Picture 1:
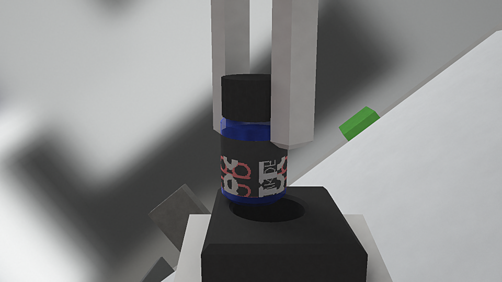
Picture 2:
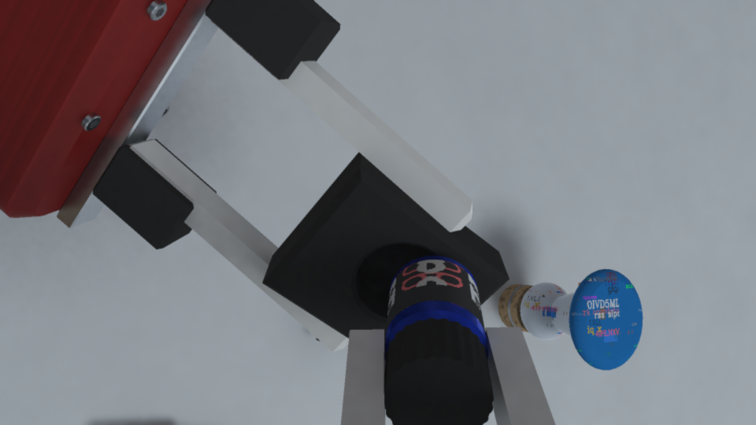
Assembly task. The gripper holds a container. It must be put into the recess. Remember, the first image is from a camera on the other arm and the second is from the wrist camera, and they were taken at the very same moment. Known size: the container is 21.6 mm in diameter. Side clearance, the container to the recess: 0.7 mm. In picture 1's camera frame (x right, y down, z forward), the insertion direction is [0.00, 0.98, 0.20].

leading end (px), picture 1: [253, 195]
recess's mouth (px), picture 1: [268, 205]
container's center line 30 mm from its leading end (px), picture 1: [254, 107]
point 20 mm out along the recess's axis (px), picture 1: [269, 144]
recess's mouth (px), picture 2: [400, 285]
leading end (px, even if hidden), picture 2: [433, 290]
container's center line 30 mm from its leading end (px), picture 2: [436, 368]
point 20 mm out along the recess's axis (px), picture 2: [403, 336]
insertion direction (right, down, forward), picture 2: [0.02, -0.43, 0.90]
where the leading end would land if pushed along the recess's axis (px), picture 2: [433, 287]
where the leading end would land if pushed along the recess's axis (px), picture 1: [253, 198]

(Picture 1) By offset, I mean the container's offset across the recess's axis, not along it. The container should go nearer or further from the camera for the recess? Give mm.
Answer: Nearer, 7 mm.

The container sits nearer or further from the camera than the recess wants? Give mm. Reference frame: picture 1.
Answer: Further, 7 mm.

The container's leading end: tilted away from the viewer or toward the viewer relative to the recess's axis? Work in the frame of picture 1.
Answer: away

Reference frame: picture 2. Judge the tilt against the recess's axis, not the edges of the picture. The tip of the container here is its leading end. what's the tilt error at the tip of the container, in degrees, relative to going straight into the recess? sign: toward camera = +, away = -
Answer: -3°

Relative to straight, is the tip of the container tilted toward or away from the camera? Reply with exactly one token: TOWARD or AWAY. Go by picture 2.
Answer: AWAY

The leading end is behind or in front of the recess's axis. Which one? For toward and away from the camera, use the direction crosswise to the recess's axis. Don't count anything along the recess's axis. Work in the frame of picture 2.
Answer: behind
